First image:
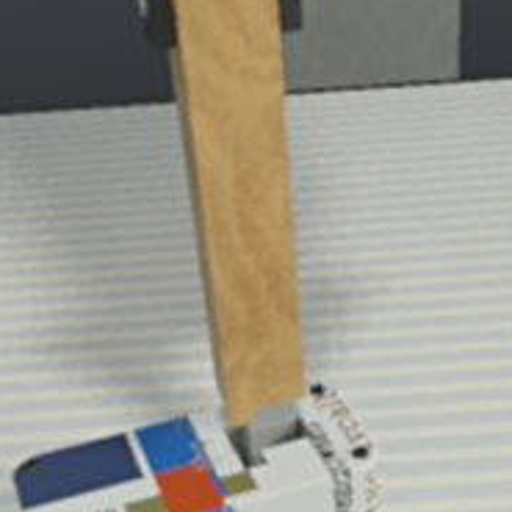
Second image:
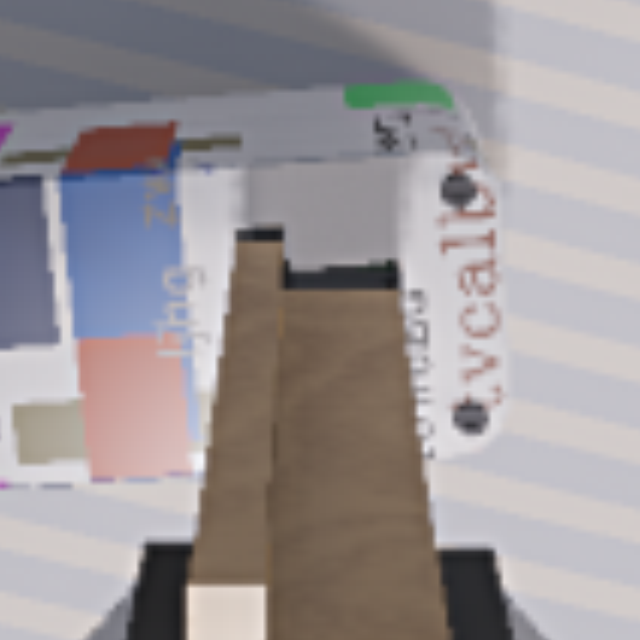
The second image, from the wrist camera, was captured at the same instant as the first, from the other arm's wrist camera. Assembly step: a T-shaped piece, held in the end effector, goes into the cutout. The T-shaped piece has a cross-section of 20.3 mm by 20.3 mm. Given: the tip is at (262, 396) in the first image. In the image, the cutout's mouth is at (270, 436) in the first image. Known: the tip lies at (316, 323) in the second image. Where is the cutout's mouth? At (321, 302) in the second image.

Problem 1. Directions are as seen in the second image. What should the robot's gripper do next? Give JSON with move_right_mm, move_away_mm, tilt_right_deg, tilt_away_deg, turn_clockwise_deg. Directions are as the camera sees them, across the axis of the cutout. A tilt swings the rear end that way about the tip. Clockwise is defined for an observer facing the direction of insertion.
{"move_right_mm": 0.7, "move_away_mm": 0.6, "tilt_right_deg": 0, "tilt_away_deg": 0, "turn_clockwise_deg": -6}
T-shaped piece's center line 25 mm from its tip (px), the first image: (253, 308)
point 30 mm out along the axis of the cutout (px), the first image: (259, 336)
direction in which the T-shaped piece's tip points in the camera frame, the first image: [0.05, 0.76, 0.65]
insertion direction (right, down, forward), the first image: [0.05, 0.76, 0.65]
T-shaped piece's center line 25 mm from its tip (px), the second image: (316, 383)
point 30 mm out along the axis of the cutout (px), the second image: (322, 370)
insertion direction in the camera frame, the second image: [-0.03, -0.34, 0.94]
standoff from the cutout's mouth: 12 mm
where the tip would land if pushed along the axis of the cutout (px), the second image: (316, 297)
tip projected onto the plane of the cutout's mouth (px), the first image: (267, 435)
